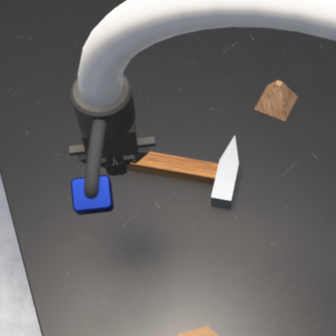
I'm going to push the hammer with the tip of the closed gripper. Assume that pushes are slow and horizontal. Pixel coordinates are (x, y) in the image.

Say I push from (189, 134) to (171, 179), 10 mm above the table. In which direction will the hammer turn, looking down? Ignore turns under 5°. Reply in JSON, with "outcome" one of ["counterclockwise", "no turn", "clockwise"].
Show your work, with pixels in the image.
In the image, it goes mostly down.
The center of mass is at (221, 176).
The push's line passes left of the center of mass.
Pushing down, left of the center of mass, turns it counterclockwise.
Answer: {"outcome": "counterclockwise"}
